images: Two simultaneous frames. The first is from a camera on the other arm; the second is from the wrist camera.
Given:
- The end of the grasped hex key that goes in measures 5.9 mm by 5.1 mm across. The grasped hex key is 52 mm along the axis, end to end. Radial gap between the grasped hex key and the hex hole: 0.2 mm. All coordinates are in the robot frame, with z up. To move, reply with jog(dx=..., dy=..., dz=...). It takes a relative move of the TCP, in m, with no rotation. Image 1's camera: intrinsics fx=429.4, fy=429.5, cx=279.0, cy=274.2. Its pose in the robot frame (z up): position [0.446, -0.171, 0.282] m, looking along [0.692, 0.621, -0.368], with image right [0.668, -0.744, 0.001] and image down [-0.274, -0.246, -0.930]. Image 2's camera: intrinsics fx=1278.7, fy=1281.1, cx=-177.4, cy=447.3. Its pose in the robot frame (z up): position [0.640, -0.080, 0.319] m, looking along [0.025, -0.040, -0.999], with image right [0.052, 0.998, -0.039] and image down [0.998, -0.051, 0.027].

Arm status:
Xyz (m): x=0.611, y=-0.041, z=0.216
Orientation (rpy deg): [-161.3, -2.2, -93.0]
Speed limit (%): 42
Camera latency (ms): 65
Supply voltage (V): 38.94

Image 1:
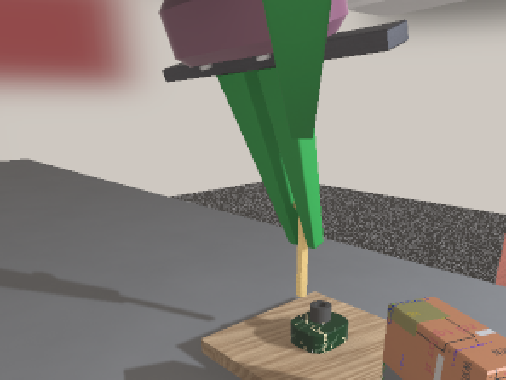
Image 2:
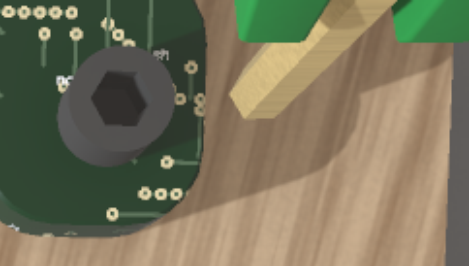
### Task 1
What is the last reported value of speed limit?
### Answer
42%
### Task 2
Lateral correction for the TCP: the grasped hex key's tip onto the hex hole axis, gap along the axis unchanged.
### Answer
jog(dx=-0.001, dy=-0.013, dz=0.000)
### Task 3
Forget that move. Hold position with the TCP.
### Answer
jog(dx=0.000, dy=0.000, dz=0.000)
